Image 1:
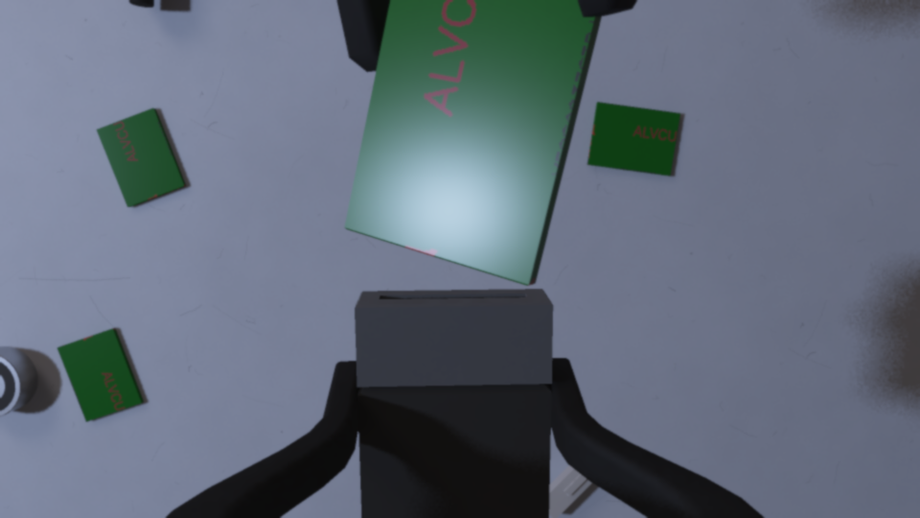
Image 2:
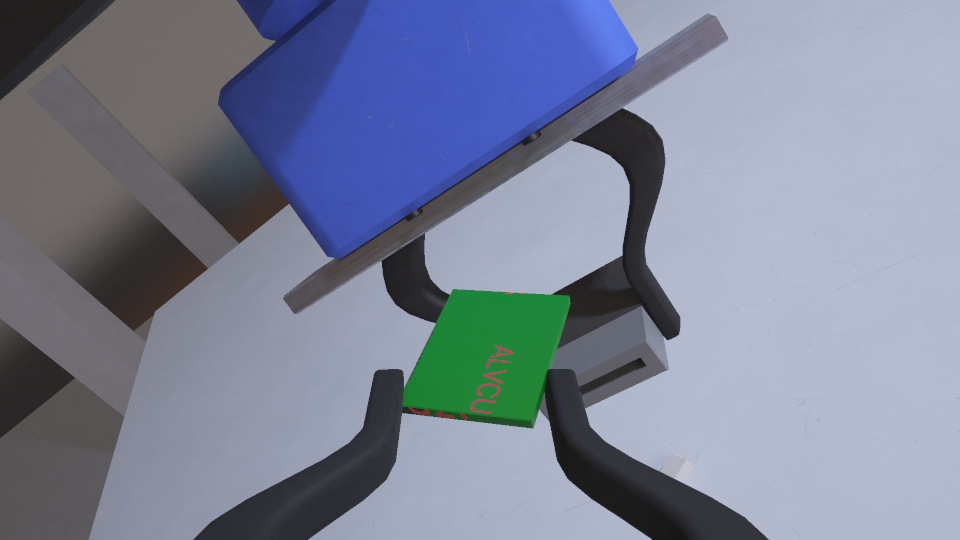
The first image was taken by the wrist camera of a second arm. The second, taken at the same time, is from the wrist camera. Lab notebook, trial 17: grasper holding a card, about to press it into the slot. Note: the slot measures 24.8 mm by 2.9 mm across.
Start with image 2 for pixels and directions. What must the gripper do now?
Tilt the card's tail end 10° right and 9° to the near side, pivoting on its leading end. Roll it 29° counterclockwise, as seen from its tail end. Shift the card 19.1 mm right and 32.0 mm to the far side. Then push it straight in.
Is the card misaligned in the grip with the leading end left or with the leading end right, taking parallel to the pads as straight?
Right
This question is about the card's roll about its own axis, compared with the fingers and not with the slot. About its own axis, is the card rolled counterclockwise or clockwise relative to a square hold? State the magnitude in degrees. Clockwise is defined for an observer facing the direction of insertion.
11° counterclockwise
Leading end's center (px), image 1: x=434, y=255
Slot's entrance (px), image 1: x=453, y=296
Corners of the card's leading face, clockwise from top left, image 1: x=344, y=229, x=354, y=228, x=535, y=284, x=528, y=286
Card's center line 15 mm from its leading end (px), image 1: x=464, y=123
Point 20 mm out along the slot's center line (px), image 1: x=452, y=177
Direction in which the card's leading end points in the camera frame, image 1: [-0.22, 0.96, 0.15]
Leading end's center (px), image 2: x=510, y=295
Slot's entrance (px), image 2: x=596, y=384
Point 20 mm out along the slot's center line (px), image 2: x=599, y=444
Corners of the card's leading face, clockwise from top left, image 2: x=453, y=288, x=569, y=295, x=570, y=303, x=455, y=296
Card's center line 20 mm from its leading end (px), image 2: x=482, y=366
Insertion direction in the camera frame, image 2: [0.12, -0.49, 0.86]
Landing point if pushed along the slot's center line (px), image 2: x=515, y=261
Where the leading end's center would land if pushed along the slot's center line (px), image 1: x=436, y=373
